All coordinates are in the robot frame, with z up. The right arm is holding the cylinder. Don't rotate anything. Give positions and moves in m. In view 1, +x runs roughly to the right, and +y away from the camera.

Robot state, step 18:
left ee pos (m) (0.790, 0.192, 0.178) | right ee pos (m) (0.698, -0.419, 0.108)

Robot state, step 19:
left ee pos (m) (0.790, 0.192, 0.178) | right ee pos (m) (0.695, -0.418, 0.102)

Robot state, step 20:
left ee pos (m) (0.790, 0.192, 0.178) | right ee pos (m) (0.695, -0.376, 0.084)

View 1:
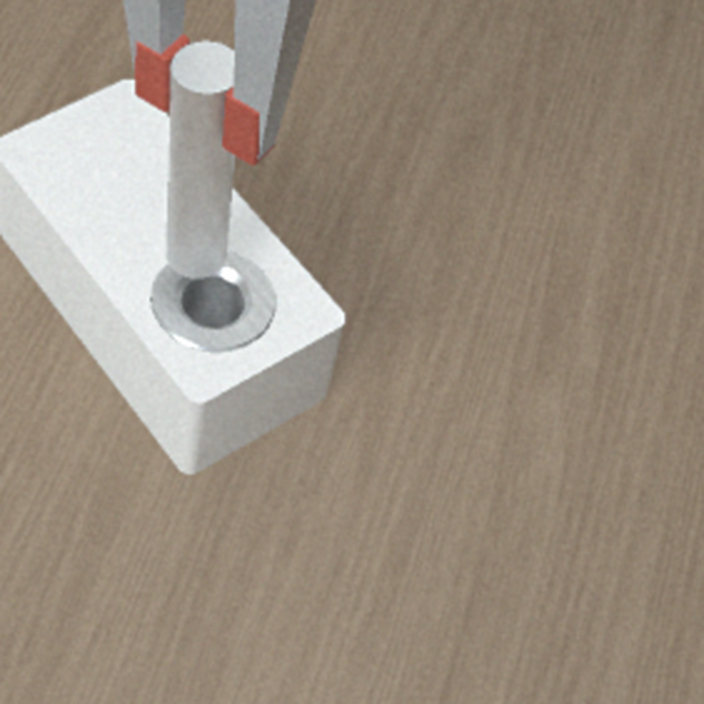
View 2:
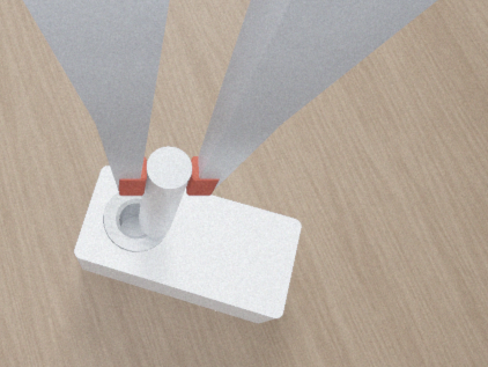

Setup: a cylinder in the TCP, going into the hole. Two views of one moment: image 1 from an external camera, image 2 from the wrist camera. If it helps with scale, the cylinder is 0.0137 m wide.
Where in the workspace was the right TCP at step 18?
(0.698, -0.419, 0.108)
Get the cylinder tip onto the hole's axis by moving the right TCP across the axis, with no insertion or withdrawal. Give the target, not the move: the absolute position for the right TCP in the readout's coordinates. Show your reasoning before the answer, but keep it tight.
Now at (0.695, -0.376, 0.084)
Move by (0.005, -0.006, 0.000)
x: 0.695 + 0.005 = 0.700
y: -0.376 - 0.006 = -0.382
z: 0.084 + 0.000 = 0.084
=> (0.700, -0.382, 0.084)
